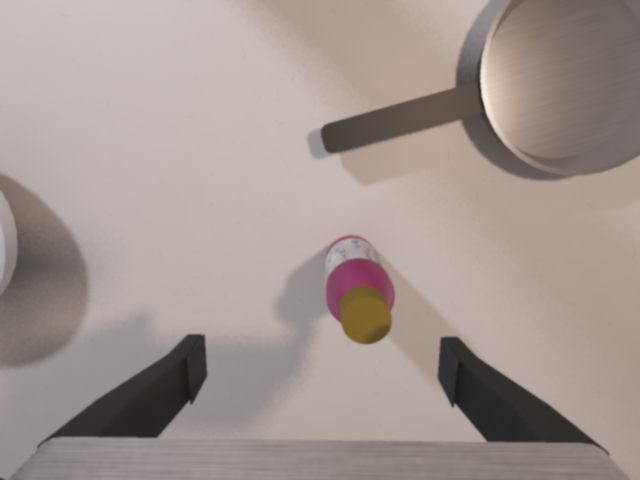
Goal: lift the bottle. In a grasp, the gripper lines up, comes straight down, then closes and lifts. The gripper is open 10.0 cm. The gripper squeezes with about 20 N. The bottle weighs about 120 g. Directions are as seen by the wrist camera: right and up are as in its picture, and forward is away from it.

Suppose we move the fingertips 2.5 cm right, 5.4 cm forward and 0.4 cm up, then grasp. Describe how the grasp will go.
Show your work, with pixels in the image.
Open fingertips: [277, 320] and [453, 322]
Their height above the table: 11.9 cm
Way in: clear.
The fingers overlap it by 0.7 cm from their tips.
Width at the pads: 2.7 cm
Once gripped, the pads press on it head-on.
Weight: about 120 g
Center of mass: [356, 280], 0.4 cm horizontally from the middle of where it's gripped
The pads can hold that.
Answer: It's held firmly, and lifts cleanly.

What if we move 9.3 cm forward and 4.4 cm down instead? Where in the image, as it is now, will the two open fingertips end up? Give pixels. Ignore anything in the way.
[246, 380] and [396, 382]

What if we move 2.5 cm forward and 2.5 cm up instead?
[222, 290] and [424, 292]

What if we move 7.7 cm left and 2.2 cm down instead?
[26, 406] and [258, 408]

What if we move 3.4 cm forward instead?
[225, 336] and [419, 338]
